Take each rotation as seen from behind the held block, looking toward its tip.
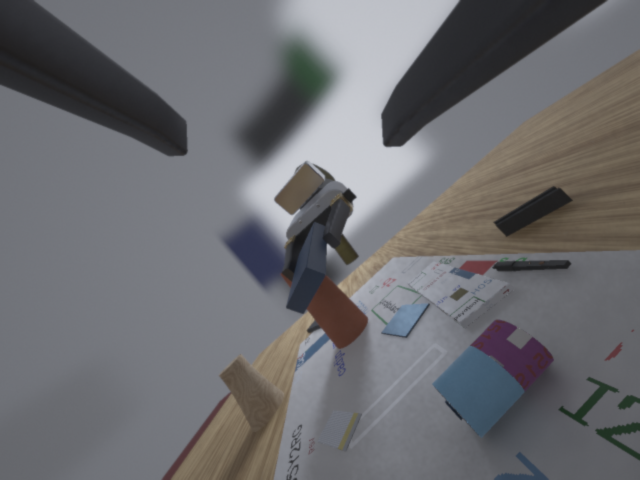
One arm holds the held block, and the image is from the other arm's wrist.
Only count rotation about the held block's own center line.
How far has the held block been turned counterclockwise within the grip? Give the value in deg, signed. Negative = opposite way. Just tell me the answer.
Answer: -21.9

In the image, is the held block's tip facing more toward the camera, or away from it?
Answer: Toward
